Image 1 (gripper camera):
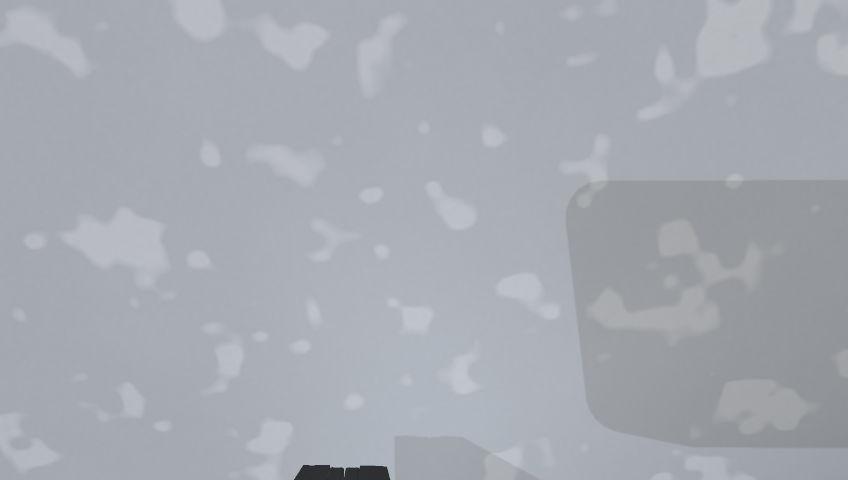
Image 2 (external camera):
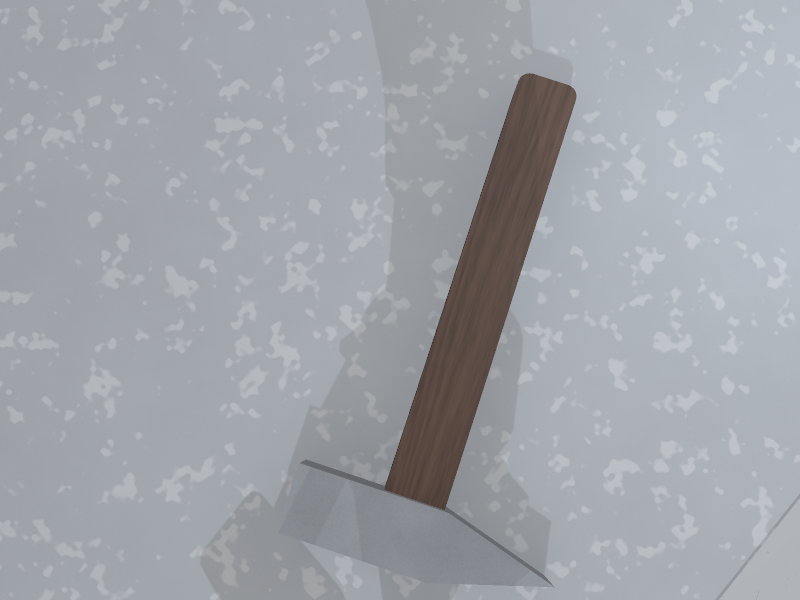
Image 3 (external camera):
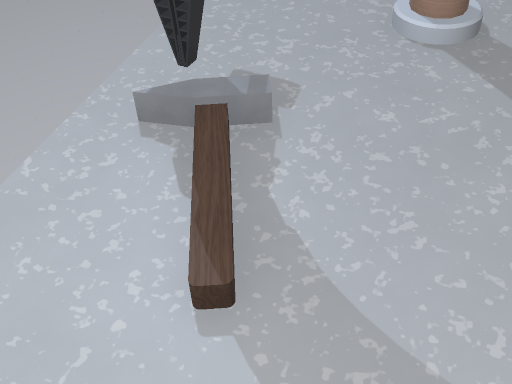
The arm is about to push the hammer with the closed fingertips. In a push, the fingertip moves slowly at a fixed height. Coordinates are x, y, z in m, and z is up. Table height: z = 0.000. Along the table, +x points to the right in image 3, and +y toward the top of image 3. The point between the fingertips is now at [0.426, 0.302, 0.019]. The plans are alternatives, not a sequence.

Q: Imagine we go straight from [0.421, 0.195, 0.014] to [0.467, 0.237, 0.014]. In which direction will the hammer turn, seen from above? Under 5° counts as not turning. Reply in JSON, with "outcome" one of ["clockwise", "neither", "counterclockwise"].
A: {"outcome": "counterclockwise"}

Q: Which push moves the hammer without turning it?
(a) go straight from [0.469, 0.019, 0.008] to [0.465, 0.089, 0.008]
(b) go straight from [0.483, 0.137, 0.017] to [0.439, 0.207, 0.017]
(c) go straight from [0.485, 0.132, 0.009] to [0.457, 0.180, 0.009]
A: (a)

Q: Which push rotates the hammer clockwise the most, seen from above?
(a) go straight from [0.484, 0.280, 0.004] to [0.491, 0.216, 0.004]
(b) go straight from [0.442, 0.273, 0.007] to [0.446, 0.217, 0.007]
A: (a)
